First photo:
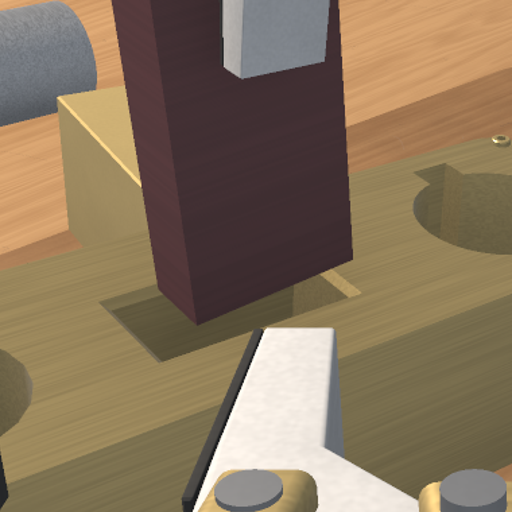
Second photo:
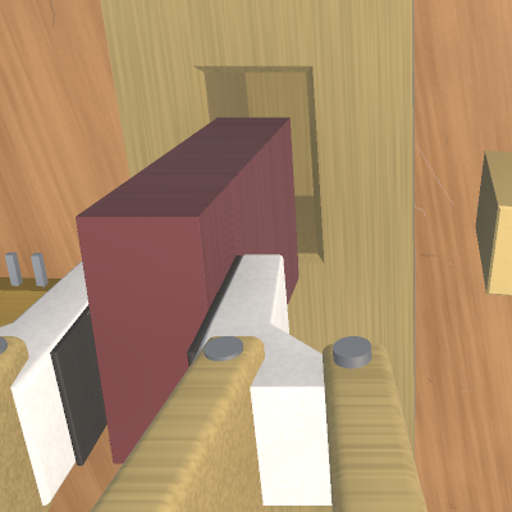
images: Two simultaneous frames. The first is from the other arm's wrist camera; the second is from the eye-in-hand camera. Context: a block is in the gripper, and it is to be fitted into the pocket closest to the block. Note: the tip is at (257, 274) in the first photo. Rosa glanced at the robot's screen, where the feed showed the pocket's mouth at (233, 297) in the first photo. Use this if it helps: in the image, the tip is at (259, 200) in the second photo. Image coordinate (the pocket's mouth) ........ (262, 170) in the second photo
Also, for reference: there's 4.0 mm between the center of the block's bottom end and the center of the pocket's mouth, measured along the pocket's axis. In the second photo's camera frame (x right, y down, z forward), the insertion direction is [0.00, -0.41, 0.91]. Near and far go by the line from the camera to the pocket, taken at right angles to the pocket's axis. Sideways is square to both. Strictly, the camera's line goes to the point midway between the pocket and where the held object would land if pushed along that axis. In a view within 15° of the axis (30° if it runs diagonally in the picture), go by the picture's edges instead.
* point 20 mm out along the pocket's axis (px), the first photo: (231, 214)
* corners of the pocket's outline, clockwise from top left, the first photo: (110, 303), (293, 246), (350, 291), (163, 355)
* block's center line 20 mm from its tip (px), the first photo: (249, 193)
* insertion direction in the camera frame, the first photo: [-0.10, 0.85, 0.51]
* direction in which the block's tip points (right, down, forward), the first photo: [-0.03, 0.82, 0.57]
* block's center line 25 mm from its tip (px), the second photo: (233, 236)
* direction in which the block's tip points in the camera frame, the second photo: [0.00, -0.32, 0.95]
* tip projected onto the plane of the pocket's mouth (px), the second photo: (263, 193)
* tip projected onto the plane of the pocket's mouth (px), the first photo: (257, 290)
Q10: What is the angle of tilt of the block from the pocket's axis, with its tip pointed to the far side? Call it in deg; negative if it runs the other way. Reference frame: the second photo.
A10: 5
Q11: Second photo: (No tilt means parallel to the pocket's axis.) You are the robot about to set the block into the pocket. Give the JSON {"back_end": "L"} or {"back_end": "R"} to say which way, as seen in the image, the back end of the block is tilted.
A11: {"back_end": "L"}
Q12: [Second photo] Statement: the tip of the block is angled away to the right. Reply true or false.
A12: true
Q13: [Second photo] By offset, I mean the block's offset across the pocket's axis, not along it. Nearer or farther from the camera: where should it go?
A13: nearer
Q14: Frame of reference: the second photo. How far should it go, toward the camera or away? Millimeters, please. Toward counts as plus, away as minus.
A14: +5 mm
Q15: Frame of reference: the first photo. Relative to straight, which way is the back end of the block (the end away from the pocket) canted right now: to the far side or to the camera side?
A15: Camera side
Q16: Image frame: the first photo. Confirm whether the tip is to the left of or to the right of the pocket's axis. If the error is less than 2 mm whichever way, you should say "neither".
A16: right
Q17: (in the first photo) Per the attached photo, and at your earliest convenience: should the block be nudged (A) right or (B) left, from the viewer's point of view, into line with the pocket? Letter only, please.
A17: B
